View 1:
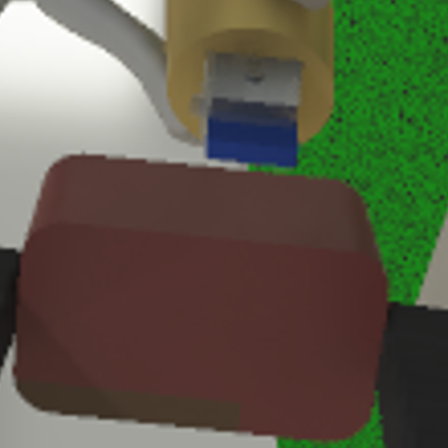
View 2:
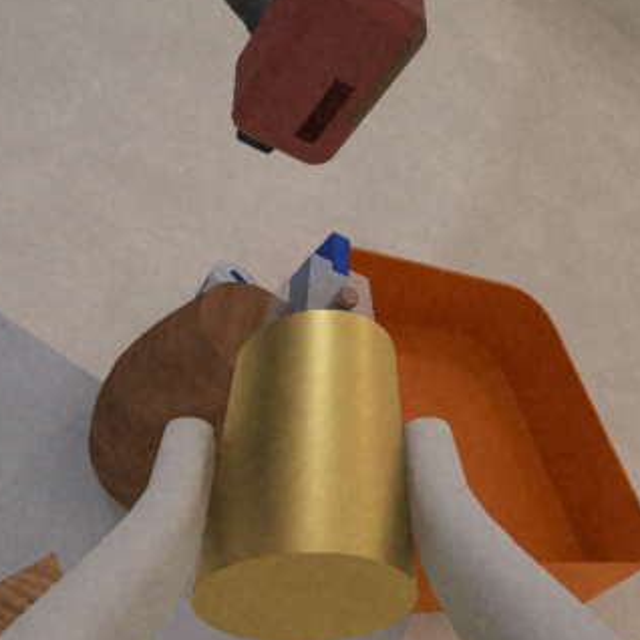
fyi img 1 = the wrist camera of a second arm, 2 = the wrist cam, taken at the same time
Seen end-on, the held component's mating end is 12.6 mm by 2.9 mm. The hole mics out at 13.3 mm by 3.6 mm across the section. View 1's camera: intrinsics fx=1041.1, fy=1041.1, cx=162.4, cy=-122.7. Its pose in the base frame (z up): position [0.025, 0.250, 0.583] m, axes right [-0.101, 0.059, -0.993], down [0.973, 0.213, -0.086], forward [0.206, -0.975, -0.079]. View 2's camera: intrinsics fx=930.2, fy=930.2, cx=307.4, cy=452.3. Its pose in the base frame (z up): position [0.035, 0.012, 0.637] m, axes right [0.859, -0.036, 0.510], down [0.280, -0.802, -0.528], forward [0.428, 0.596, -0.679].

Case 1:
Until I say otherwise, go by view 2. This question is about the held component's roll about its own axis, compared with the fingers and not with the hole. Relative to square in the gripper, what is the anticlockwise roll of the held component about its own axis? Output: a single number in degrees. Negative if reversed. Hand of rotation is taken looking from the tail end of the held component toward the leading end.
-32
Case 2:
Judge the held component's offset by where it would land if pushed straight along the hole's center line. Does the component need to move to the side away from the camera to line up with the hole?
No
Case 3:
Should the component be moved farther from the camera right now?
No
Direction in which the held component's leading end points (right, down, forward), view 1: [-0.07, 0.22, -0.97]
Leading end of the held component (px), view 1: (251, 154)
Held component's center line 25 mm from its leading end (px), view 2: (312, 392)
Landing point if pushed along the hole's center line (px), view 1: (264, 280)
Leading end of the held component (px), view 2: (319, 258)
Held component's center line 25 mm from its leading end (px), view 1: (250, 79)
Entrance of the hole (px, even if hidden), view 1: (238, 267)
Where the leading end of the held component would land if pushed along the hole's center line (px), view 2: (320, 130)
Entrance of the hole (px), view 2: (324, 114)
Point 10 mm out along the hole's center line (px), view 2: (323, 154)
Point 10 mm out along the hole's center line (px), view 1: (235, 218)
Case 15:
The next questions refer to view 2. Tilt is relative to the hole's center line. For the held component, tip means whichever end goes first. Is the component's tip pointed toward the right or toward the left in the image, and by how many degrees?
Toward the right, 2°
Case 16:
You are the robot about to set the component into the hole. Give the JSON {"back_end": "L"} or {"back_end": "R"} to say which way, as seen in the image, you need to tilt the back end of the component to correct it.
{"back_end": "R"}
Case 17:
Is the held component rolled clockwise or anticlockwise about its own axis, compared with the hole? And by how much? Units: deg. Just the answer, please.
0°
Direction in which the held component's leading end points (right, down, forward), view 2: [0.04, -0.86, 0.51]
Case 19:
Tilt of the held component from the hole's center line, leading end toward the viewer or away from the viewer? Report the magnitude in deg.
Toward, 1°
